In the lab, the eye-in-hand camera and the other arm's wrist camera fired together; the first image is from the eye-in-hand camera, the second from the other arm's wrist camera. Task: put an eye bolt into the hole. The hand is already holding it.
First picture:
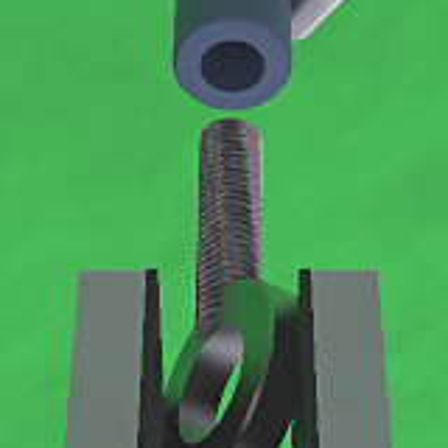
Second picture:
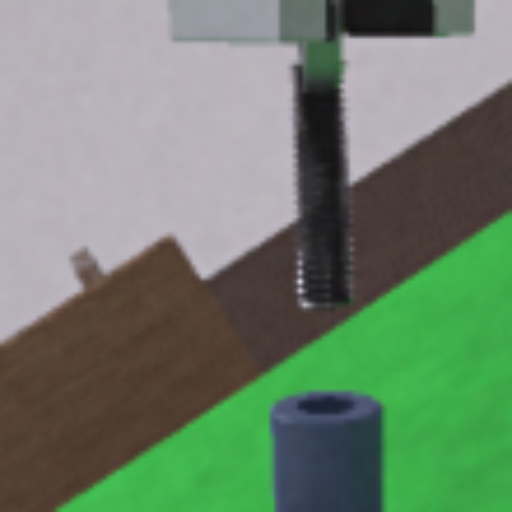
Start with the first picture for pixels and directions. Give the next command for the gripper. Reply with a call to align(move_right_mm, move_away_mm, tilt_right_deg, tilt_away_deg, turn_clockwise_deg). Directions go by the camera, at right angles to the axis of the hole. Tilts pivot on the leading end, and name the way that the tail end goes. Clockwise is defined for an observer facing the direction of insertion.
align(0.2, 0.0, 0, 0, 0)

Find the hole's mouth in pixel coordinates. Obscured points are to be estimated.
(232, 66)

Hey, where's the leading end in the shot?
(230, 139)

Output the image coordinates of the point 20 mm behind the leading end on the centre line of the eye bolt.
(229, 292)

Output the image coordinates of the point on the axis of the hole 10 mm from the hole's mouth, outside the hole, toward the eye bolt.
(232, 132)

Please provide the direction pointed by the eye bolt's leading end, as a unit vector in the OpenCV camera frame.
[0.00, -0.75, 0.66]

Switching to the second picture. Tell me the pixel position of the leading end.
(325, 303)

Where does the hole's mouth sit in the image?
(326, 405)

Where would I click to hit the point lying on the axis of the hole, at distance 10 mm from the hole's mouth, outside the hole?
(324, 313)

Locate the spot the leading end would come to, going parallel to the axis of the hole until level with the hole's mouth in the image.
(328, 405)

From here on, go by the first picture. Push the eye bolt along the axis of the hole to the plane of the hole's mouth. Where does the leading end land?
(230, 66)
